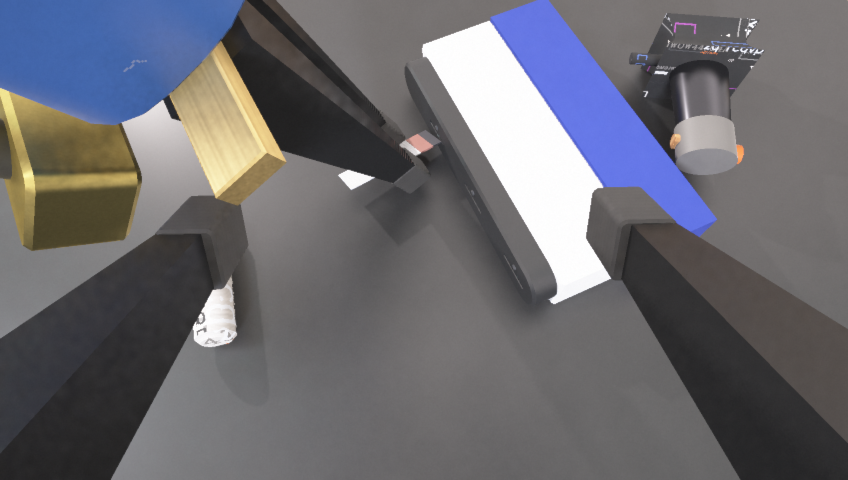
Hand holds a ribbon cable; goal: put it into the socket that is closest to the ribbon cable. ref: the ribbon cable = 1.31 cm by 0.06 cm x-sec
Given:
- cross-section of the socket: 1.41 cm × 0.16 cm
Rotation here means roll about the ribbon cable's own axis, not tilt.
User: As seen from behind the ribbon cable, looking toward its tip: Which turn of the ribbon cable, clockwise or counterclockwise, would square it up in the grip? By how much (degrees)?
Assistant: 24.5° clockwise

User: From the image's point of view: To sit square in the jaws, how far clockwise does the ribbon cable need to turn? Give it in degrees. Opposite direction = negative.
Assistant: 24.5

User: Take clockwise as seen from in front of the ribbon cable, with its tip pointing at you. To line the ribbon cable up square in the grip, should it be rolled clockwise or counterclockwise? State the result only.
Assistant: Counterclockwise

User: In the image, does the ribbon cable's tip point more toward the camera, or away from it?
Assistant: Away
